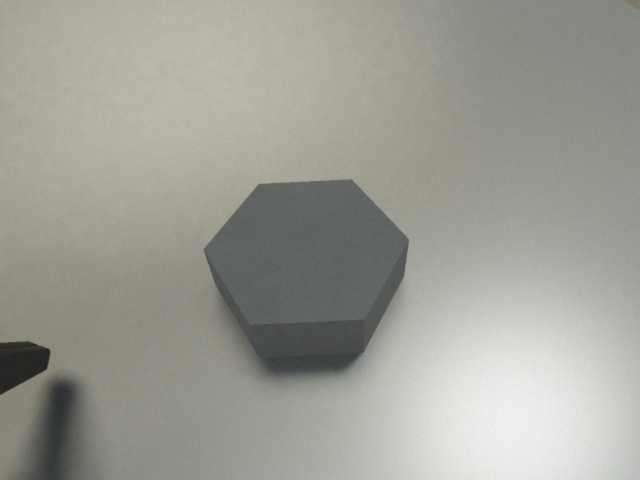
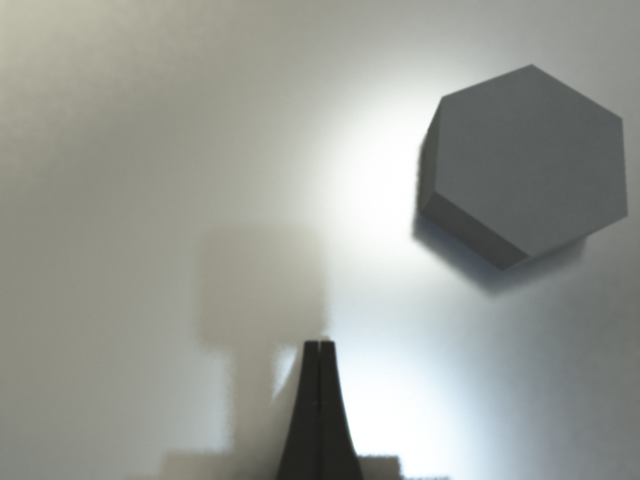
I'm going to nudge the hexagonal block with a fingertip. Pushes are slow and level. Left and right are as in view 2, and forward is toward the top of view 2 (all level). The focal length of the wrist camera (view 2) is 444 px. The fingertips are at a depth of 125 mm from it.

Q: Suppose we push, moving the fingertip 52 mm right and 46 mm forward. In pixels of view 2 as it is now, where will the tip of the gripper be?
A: (488, 195)

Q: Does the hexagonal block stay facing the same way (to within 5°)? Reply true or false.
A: true

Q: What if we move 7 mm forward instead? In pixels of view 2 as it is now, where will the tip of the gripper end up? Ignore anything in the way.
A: (319, 322)
